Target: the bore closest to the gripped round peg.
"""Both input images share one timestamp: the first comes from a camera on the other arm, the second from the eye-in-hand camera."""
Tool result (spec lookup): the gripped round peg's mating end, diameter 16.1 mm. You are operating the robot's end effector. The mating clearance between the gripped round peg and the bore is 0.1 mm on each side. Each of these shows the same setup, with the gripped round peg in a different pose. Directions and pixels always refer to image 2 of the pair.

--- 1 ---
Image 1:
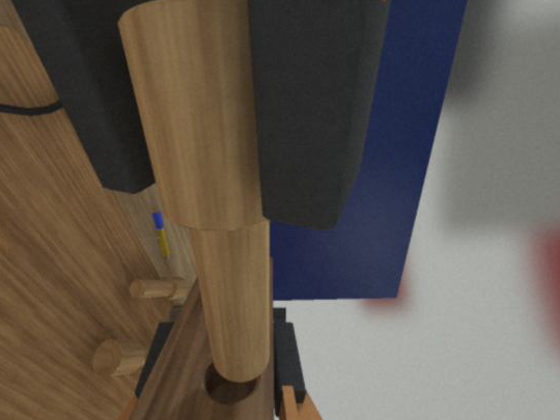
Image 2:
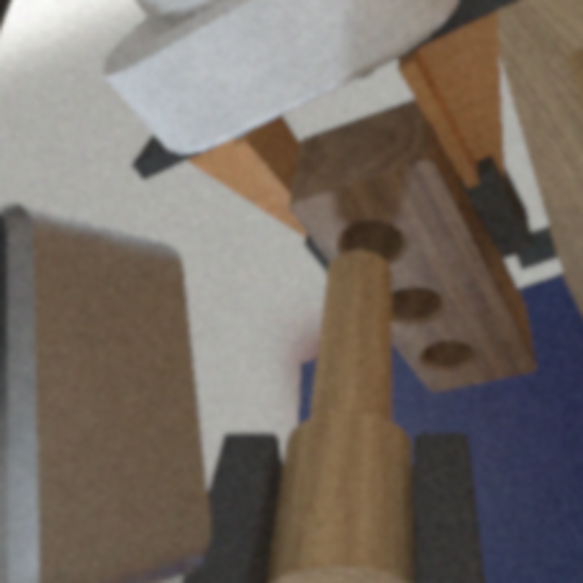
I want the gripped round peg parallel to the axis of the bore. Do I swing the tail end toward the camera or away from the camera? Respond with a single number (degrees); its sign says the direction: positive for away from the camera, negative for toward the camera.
6
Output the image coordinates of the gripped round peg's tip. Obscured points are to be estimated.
(359, 269)
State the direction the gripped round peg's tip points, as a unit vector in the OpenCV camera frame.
[-0.01, -0.64, 0.77]

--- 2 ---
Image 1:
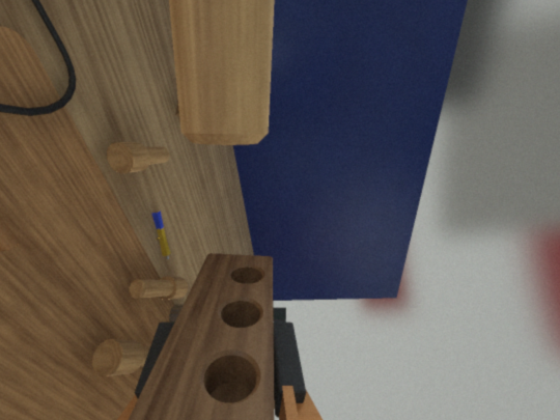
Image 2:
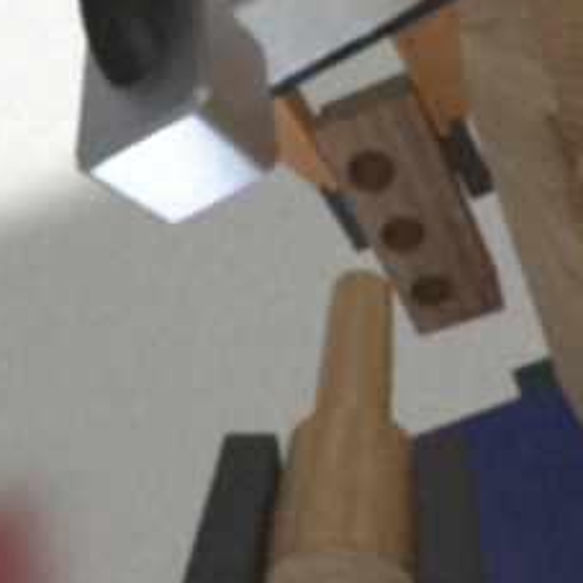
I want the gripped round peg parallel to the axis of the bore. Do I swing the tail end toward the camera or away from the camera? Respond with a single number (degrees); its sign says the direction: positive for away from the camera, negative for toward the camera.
0
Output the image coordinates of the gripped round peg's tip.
(362, 290)
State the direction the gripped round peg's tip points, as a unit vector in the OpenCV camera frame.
[0.00, -0.53, 0.85]

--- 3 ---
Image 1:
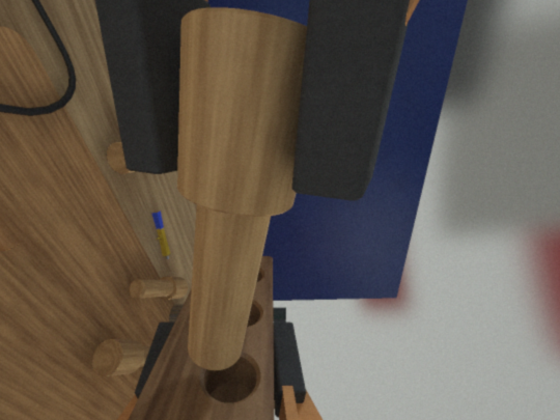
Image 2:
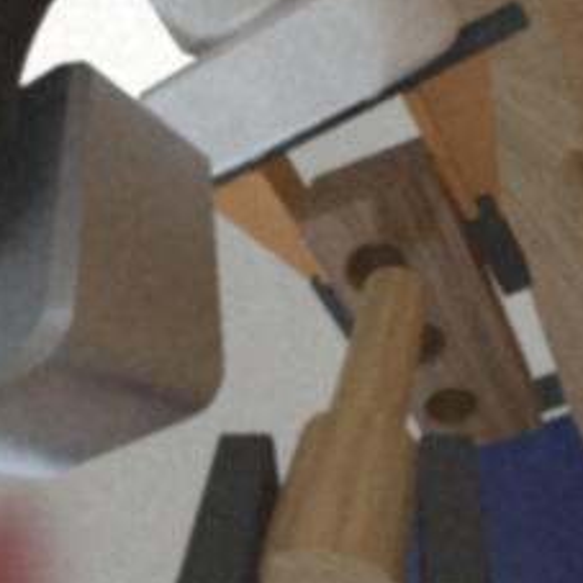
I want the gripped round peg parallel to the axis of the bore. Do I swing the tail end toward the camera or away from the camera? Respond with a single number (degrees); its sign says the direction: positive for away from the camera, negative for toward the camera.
-2
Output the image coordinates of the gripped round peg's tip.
(397, 287)
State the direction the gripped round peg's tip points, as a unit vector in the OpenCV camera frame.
[0.14, -0.55, 0.83]

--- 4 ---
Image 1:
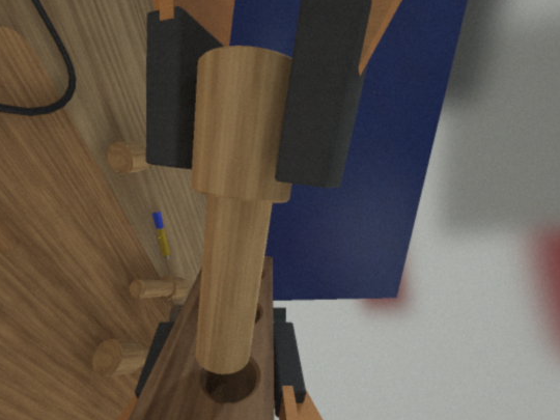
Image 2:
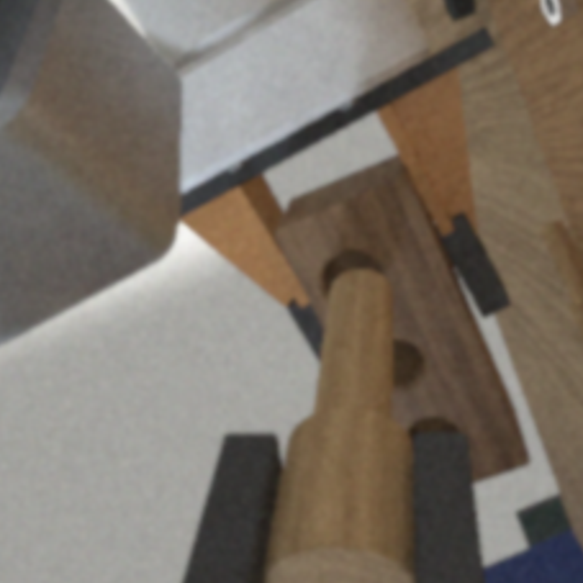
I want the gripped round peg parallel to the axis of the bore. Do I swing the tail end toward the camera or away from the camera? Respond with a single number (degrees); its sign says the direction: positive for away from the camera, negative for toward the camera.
-11
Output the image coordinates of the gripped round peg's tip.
(362, 290)
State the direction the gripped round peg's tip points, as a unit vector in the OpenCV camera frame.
[0.00, -0.53, 0.85]

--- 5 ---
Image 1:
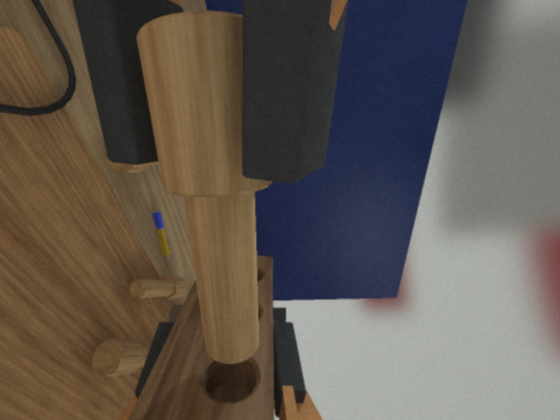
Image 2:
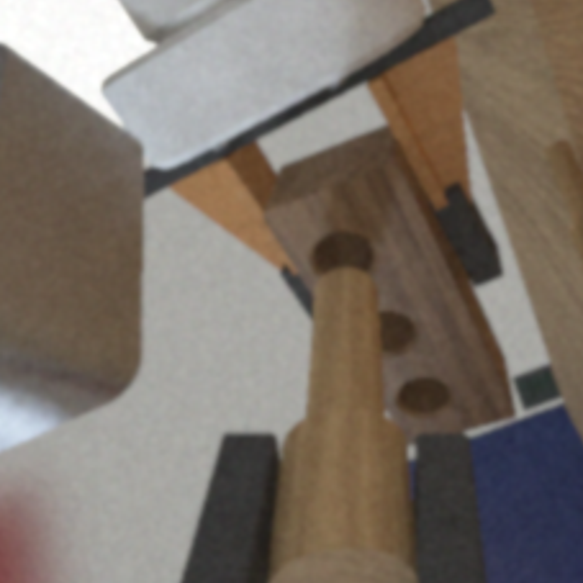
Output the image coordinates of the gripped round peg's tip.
(346, 289)
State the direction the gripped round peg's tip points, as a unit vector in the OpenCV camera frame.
[-0.07, -0.54, 0.84]

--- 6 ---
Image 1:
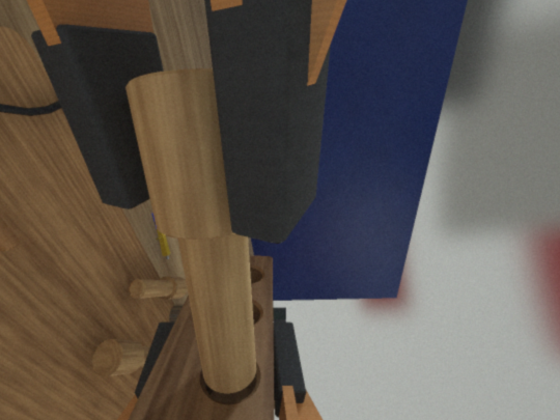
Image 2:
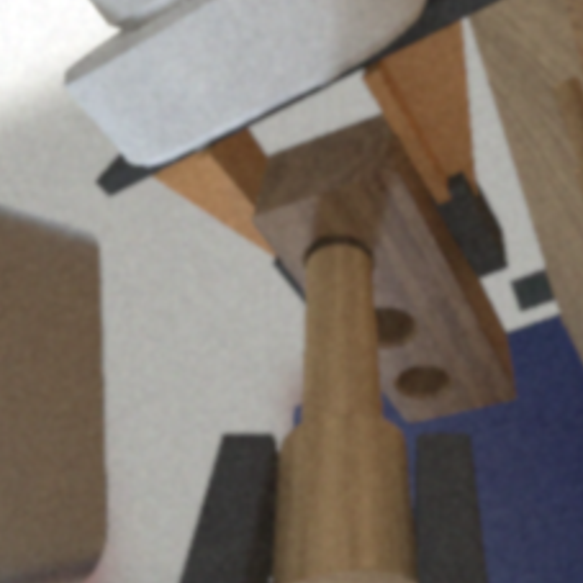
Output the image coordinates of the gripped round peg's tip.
(338, 263)
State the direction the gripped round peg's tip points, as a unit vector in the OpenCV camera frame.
[-0.09, -0.67, 0.74]
